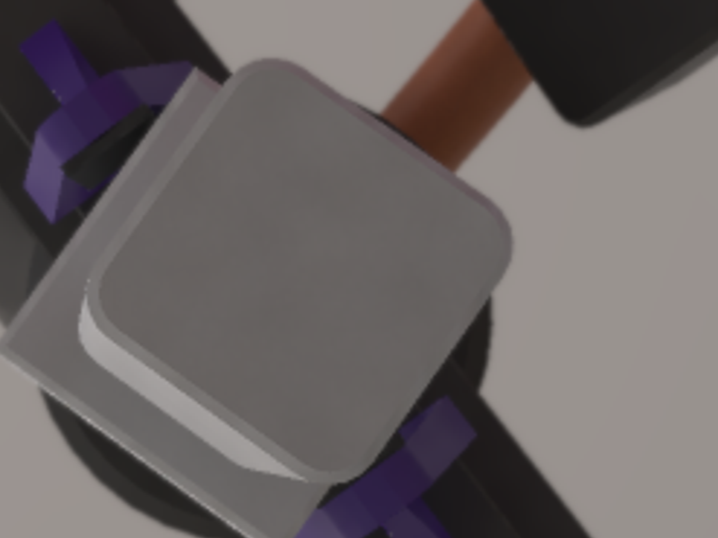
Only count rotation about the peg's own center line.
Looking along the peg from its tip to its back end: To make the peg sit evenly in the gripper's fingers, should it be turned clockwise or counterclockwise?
Clockwise
